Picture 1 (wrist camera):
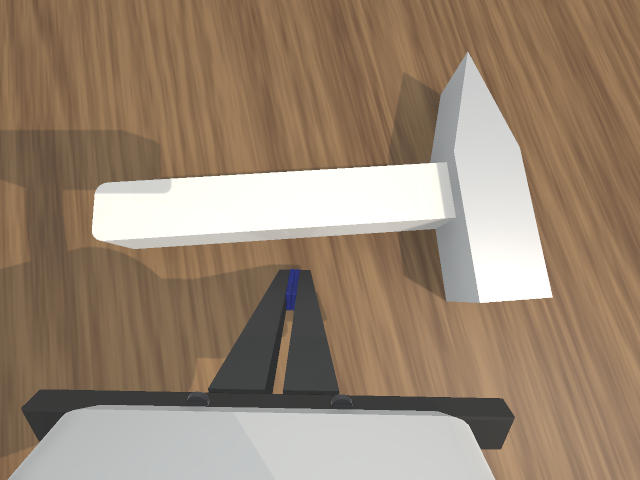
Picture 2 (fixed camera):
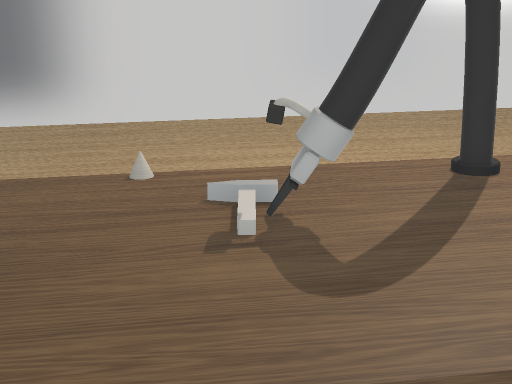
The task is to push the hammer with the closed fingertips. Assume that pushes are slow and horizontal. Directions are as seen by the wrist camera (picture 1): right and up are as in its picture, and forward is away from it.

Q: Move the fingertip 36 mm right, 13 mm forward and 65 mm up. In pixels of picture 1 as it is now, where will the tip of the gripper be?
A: [363, 152]

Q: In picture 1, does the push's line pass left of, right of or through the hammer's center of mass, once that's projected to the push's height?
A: Left of it

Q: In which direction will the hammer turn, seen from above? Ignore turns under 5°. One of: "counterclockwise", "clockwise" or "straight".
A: clockwise
